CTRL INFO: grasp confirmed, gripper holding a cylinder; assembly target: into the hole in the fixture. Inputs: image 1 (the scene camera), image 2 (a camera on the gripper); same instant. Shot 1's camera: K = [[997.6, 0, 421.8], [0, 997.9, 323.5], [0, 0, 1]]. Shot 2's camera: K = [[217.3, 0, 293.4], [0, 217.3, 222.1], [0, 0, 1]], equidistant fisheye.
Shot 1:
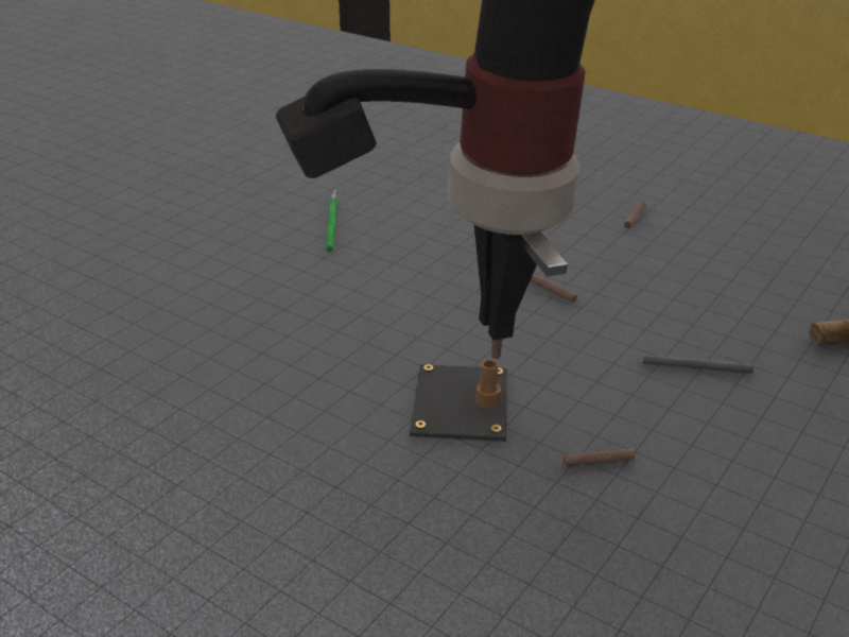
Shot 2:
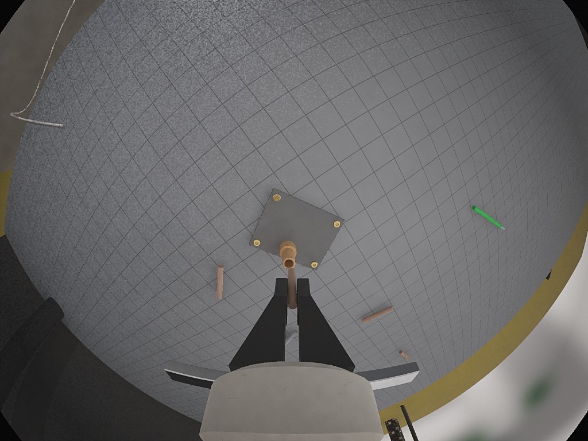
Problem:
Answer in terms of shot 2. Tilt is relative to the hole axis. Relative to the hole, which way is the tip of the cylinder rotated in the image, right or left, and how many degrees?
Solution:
Right, 2 degrees
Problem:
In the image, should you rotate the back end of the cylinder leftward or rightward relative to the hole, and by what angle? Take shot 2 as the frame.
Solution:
Rightward, 2°
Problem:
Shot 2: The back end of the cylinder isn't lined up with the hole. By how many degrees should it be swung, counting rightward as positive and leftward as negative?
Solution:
+2°
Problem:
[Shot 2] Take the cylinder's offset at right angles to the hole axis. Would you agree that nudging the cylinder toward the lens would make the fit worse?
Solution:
No
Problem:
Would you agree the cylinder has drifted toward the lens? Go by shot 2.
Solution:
No
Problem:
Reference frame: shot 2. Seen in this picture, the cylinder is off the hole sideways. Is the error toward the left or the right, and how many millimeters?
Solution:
Toward the right, 1.3 mm
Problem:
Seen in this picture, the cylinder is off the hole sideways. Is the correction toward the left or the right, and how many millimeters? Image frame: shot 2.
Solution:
Toward the left, 1.3 mm
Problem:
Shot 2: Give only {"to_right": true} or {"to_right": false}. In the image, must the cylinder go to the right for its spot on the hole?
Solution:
{"to_right": false}
